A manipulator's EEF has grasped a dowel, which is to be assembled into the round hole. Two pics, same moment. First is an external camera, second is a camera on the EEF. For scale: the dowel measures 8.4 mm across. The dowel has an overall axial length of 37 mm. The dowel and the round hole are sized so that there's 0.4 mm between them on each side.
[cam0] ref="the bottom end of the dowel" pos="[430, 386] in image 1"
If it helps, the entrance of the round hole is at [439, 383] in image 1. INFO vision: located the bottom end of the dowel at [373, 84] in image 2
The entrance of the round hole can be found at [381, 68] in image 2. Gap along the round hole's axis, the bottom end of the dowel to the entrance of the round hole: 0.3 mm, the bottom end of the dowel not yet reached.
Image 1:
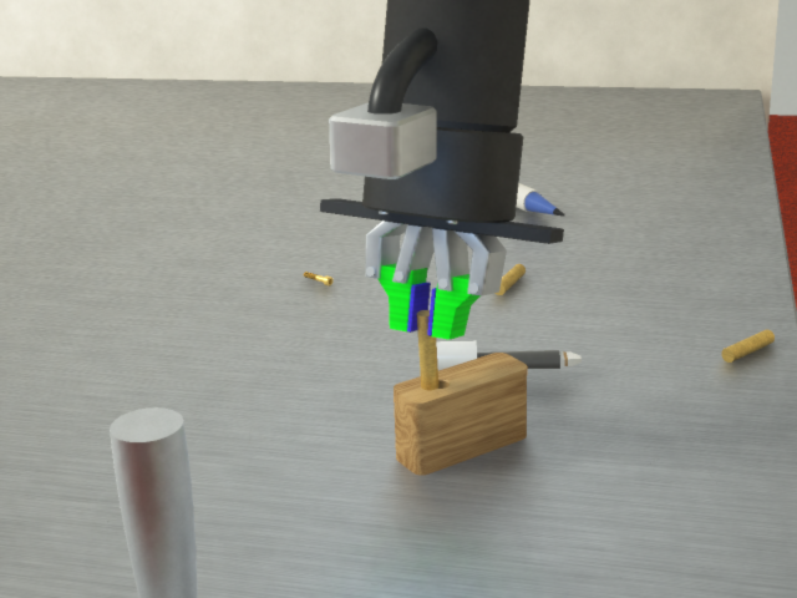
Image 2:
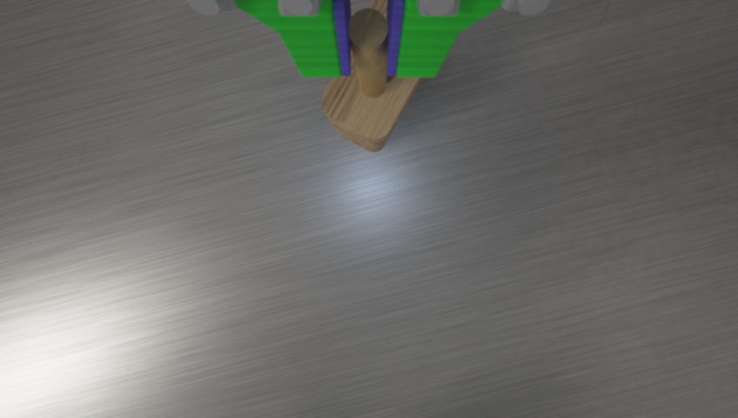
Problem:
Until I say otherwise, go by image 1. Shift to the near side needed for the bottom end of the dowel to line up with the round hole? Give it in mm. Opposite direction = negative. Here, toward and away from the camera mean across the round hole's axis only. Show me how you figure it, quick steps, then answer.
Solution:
Image 1: tip at [430, 386], round hole at [439, 383]
Image 2: tip at [373, 84], round hole at [381, 68]
Let g be the gap along the axis, d the offset away from image 1's camera, and s the offset to the right in image 1
s ≈ -4.6 mm
In image 1 it looks -1.2 mm out along the axis: 0.89 g + 0.45 d = -1.2
In image 2 it looks -5.0 mm out along the axis: 0.32 g + 0.79 d + 0.51 s = -5.0
Solving: g = 0.4 mm, d = -3.5 mm
Answer: -3.5
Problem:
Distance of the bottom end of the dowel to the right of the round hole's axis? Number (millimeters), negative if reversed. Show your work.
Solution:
Tip at [430, 386], round hole at [439, 383]
Gap along the axis ≈ 0.3 mm
Pushed straight in, it lands at [430, 387]
Its miss has a component of 9.8 px left
Scale that way ≈ 2.12 px/mm
Offset = 9.8 / 2.12 = 4.6 mm
Answer: -4.6
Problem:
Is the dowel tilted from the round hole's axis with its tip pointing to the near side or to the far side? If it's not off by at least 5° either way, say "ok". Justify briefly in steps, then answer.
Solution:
If it were straight, the dowel would be seen about 63° from end-on
It's seen about 65° from end-on
Its tail end leans 65 - 63 = 2° to the far side, so its tip points to the near side
Answer: ok
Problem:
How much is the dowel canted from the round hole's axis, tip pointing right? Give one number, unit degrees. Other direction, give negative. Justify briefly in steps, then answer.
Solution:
Tip at [430, 386]
30 mm back along its center line: [426, 327]
If it were straight, that would be at [428, 328]
The difference has a component of 2.0 px left
At about 2.16 px/mm, that's 2.0 / 2.16 = 0.9 mm
Its tail end leans asin(0.9 / 30) = 2° that way, so its tip points right
Answer: 2
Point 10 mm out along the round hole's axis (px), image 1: [439, 364]
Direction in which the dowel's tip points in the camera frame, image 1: [0.06, 0.94, 0.35]
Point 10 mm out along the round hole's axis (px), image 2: [382, 56]
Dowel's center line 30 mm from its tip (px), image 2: [369, 43]
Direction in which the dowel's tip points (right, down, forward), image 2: [0.04, -0.03, 1.00]
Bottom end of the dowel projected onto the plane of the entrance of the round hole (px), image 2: [373, 84]
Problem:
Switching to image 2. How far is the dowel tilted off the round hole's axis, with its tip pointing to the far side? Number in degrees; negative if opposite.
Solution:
-1
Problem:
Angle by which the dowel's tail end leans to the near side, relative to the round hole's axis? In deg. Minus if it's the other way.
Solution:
-1
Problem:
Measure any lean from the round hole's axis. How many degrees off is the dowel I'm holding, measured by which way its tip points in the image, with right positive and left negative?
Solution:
2°
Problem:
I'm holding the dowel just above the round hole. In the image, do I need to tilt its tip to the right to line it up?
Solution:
No
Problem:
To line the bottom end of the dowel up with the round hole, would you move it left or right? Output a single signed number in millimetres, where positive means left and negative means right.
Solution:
-2.2
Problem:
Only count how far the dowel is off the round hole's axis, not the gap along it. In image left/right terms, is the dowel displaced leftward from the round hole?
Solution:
Yes
